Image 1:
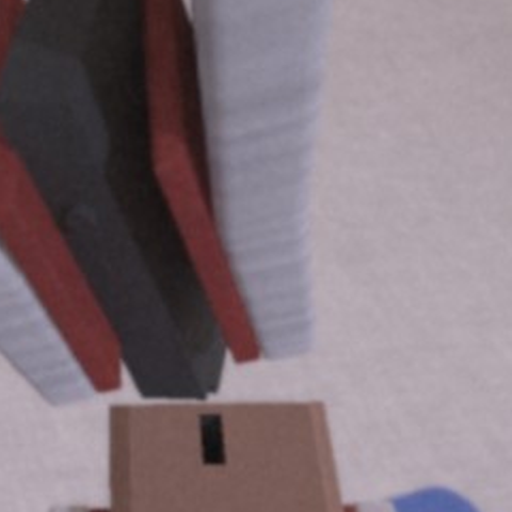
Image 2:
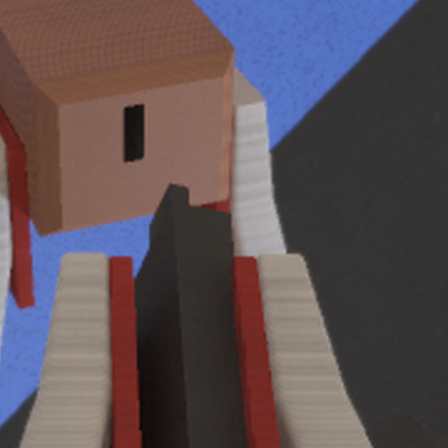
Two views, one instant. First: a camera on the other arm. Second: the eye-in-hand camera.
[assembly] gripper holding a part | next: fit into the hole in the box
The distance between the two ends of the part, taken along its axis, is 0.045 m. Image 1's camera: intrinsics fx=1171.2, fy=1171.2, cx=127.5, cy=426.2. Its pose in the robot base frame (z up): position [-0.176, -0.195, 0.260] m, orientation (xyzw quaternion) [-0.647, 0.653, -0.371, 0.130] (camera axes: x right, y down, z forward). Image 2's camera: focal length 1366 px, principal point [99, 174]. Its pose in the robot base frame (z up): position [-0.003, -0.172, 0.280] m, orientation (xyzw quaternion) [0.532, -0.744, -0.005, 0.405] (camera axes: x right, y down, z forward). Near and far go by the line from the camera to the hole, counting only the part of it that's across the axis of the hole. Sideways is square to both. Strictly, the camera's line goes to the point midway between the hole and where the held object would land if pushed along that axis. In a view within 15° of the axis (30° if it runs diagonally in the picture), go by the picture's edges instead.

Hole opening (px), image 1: [212, 439]
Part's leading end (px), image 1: [214, 364]
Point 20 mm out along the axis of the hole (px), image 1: [222, 297]
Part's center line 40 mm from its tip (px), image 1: [81, 65]
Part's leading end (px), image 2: [168, 206]
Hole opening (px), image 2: [133, 133]
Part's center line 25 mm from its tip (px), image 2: [180, 394]
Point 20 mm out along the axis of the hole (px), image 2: [197, 227]
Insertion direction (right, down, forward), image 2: [-0.31, -0.52, 0.80]
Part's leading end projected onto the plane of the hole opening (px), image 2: [129, 147]
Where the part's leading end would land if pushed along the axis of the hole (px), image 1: [208, 451]
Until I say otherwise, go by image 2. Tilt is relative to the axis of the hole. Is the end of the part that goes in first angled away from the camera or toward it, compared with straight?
toward
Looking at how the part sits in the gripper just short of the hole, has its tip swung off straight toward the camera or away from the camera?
Its tip has swung 2.5° toward the camera.
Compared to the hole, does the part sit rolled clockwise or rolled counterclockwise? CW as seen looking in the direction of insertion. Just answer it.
Clockwise
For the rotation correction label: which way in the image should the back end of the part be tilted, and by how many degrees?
Right, 21.1°
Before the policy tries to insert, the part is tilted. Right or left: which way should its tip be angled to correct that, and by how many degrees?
Left, 21.1 degrees
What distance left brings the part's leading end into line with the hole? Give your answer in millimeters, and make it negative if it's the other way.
-1.3
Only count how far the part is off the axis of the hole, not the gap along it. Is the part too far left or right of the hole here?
left
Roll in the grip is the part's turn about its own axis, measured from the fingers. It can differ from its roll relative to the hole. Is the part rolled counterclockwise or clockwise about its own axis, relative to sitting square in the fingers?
Clockwise
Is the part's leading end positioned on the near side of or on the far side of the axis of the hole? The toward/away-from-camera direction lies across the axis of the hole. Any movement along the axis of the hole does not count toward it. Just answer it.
Far side
